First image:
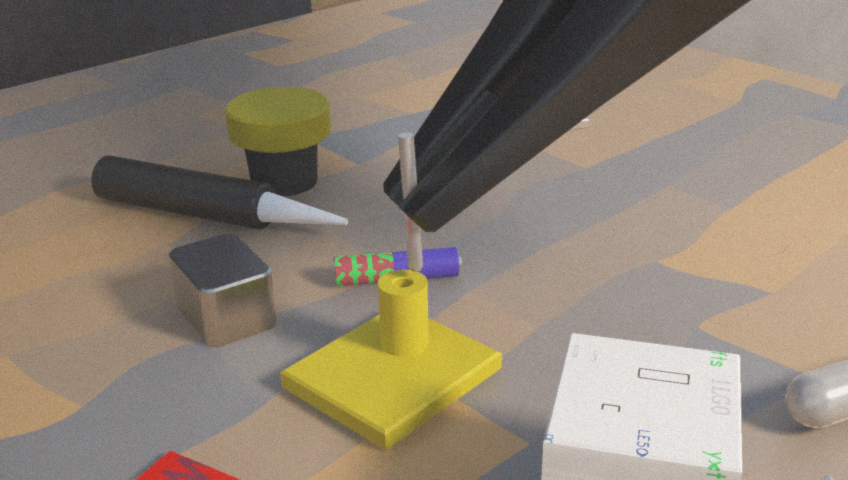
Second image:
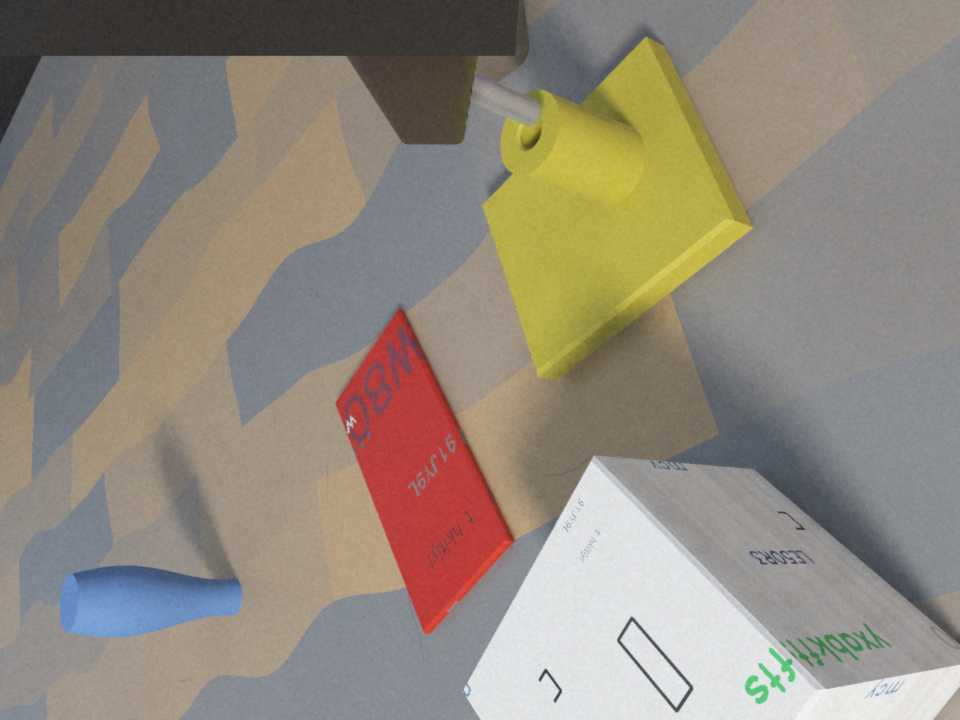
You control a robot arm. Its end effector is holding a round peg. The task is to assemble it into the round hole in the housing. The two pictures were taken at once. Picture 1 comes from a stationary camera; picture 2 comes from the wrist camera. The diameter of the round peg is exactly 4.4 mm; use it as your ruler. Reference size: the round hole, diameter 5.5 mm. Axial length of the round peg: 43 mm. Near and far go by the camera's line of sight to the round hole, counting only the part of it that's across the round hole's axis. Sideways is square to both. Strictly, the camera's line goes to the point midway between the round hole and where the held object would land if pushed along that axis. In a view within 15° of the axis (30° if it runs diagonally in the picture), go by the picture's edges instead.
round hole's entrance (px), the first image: (402, 282)
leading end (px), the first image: (416, 271)
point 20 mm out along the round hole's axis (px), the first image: (400, 222)
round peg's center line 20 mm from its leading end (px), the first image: (411, 210)
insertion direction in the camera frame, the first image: [0.01, 0.88, 0.47]
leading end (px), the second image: (538, 116)
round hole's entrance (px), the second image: (528, 132)
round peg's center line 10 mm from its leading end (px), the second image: (492, 95)
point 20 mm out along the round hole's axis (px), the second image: (436, 97)
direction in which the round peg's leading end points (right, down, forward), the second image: [0.77, 0.18, 0.61]
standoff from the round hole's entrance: 2.3 mm
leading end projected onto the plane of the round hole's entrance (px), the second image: (548, 120)
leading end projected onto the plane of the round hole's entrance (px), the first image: (416, 277)
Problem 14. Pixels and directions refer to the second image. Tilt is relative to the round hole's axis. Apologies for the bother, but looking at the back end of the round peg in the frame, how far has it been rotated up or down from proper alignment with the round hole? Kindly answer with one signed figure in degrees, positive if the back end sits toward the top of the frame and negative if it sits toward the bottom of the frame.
+2°
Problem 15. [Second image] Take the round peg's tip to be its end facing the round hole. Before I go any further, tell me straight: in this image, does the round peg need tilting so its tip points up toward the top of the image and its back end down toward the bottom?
Yes
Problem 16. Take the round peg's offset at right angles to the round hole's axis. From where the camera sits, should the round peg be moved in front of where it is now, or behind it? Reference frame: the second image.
behind
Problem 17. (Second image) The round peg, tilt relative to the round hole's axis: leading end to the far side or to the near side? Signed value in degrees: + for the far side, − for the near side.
-3
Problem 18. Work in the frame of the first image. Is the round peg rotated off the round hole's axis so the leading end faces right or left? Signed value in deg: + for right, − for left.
3
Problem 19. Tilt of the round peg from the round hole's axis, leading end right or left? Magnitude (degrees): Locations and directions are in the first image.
3 deg right
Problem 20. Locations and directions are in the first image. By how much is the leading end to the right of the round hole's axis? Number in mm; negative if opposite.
4.1
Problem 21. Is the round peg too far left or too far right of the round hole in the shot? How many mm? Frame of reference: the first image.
Right, 4.1 mm
